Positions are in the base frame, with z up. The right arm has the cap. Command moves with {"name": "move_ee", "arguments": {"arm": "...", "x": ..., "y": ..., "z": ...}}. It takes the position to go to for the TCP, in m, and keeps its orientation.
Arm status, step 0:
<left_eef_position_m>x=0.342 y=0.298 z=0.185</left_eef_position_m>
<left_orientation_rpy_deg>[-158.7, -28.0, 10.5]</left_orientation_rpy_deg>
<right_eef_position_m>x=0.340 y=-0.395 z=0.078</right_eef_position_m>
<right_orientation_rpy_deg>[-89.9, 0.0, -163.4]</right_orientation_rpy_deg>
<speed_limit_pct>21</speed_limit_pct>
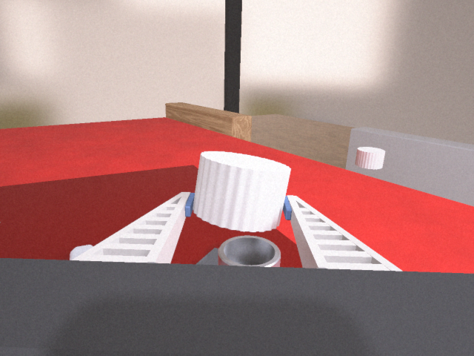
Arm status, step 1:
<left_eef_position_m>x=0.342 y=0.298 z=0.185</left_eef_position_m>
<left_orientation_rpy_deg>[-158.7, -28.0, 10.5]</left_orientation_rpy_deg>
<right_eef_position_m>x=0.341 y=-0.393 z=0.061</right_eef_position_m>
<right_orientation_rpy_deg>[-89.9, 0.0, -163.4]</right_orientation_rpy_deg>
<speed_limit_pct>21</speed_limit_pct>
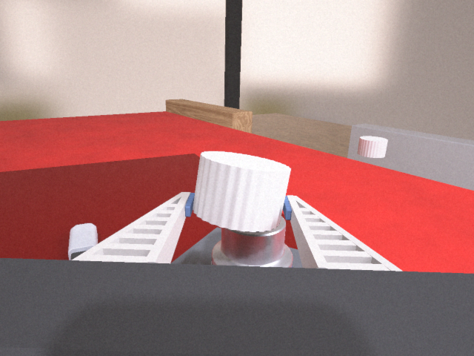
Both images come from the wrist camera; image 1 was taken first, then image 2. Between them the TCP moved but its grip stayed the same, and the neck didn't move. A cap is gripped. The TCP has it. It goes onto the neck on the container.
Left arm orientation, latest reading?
[-158.7, -28.0, 10.5]

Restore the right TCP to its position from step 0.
{"name": "move_ee", "arguments": {"arm": "right", "x": 0.340, "y": -0.395, "z": 0.078}}

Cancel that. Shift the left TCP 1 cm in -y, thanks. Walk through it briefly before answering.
Now at x=0.342 y=0.298 z=0.185
Move by x=0.000 y=-0.010 z=0.000
x: 0.342 + 0.000 = 0.342
y: 0.298 - 0.010 = 0.288
z: 0.185 + 0.000 = 0.185
=> {"name": "move_ee", "arguments": {"arm": "left", "x": 0.342, "y": 0.288, "z": 0.185}}

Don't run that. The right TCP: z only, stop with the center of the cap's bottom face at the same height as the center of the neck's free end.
{"name": "move_ee", "arguments": {"arm": "right", "x": 0.341, "y": -0.393, "z": 0.051}}
